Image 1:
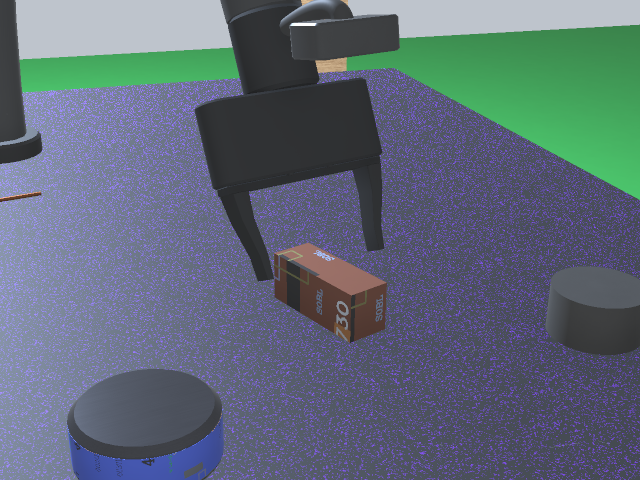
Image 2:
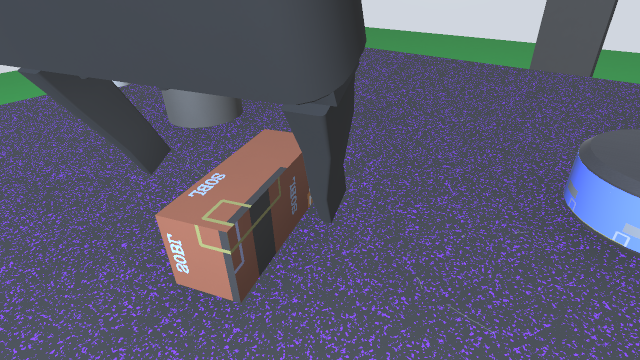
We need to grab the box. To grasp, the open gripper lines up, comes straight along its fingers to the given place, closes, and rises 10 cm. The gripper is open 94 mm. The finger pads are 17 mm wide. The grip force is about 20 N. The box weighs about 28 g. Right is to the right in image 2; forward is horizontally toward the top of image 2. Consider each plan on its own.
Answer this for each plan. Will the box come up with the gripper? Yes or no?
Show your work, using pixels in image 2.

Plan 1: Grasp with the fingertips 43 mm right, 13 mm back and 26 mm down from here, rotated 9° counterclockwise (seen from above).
Open fingertips: (239, 224) and (435, 258)
Their height above the table: 10 mm
Way in: a finger hits the box at (204, 204).
Answer: No

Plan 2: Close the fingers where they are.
Open fingertips: (161, 161) and (328, 203)
Their height above the table: 36 mm
Way in: clear.
The fingers overlap it by 6 mm from their tips.
Width at the pads: 33 mm
Once gripped, the pads press on it about 5° from head-on.
Weight: about 28 g
Center of mass: (254, 201)
The pads can hold that.
Answer: Yes
